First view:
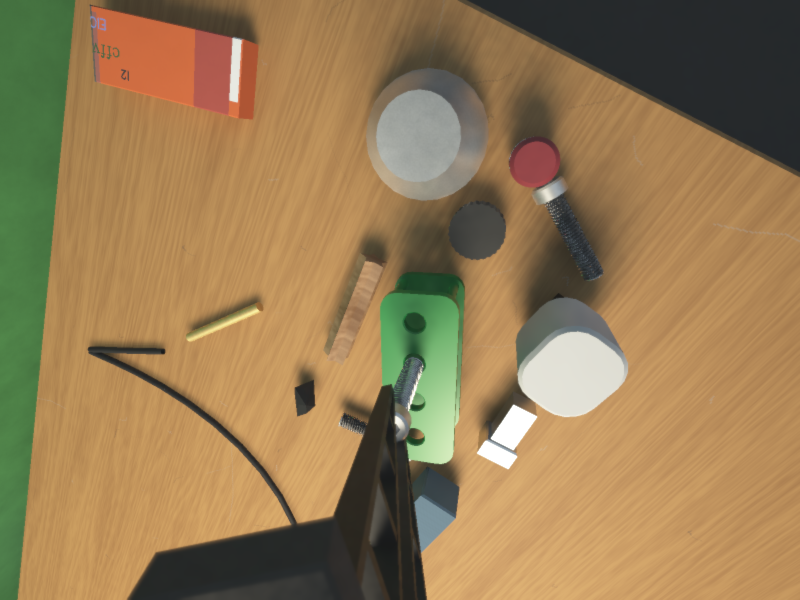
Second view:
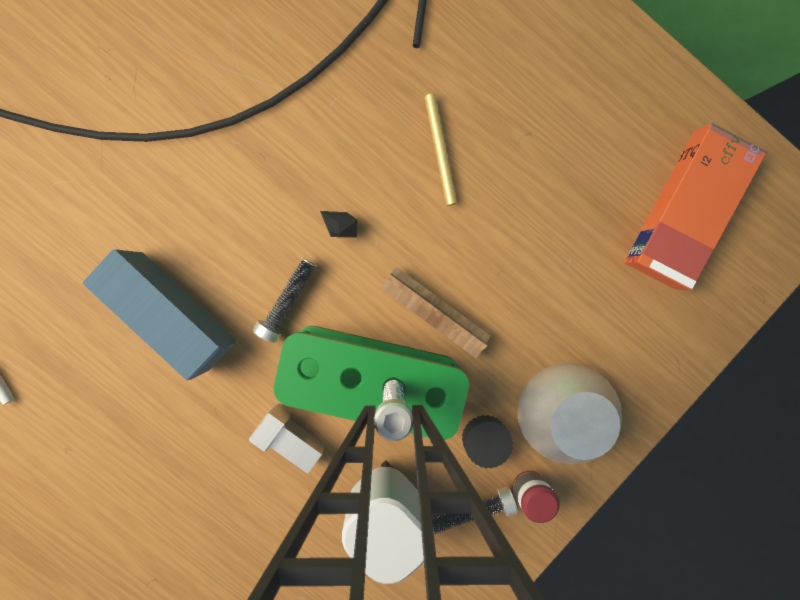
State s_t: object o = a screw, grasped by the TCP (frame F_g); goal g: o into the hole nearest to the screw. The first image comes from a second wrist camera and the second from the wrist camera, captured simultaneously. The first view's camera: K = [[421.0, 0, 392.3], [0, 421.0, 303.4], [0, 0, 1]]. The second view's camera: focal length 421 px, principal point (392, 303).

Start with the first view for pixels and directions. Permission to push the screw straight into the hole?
Yes. It's lined up and straight, so push it straight in.
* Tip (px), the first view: (414, 365)
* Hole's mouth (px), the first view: (414, 363)
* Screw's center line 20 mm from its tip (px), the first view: (405, 386)
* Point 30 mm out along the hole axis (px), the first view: (401, 396)
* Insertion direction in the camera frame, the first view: [0.24, -0.35, 0.91]
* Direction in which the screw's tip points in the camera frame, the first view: [0.24, -0.35, 0.91]
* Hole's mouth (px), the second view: (393, 388)
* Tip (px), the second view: (393, 389)
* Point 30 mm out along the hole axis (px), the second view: (394, 405)
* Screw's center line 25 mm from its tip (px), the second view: (393, 403)
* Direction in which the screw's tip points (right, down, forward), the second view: [0.00, -0.06, 1.00]
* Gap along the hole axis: 1 mm
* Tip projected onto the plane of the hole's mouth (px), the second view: (393, 388)
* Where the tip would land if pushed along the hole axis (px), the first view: (414, 364)
